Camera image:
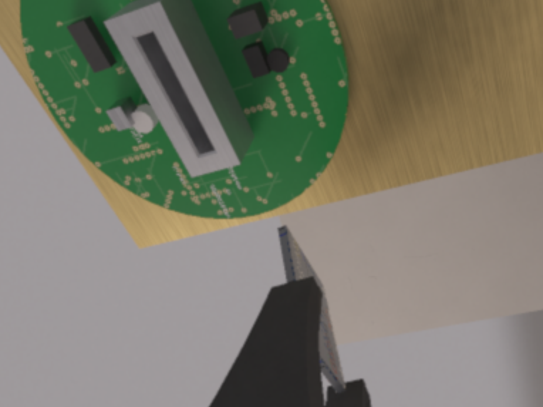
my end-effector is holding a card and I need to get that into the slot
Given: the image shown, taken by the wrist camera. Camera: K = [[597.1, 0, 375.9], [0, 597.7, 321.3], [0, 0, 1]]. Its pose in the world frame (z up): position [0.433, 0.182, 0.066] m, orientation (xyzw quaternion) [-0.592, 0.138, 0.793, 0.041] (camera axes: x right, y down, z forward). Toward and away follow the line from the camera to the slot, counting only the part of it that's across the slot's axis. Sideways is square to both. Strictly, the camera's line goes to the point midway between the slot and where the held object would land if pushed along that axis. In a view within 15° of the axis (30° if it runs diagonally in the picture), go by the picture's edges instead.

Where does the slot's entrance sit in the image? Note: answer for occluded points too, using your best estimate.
(177, 98)
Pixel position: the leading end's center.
(302, 258)
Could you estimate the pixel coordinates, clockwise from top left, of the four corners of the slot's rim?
(135, 38), (152, 32), (214, 151), (199, 155)
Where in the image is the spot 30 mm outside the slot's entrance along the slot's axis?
(120, 167)
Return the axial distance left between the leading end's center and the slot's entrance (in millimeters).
5.3
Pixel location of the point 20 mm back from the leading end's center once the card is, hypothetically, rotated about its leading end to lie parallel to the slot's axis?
(286, 313)
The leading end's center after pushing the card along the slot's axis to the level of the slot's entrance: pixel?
(305, 245)
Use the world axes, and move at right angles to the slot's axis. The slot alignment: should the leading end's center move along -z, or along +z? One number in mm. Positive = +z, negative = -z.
12.3
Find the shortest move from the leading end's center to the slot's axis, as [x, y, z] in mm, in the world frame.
[34.6, 23.0, 12.3]
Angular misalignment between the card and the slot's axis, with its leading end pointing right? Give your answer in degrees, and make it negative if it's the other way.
-20
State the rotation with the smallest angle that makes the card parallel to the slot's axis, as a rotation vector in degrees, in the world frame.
[-11, -7, 16]
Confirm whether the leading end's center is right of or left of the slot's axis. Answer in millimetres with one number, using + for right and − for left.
39.0
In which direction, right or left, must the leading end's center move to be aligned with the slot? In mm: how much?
39.0 mm left
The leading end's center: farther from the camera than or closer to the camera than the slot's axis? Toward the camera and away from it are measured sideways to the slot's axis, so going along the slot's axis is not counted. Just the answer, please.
farther
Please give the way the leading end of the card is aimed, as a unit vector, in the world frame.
[-0.30, 0.93, 0.22]
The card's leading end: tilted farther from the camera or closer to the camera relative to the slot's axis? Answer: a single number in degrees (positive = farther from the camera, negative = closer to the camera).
-1
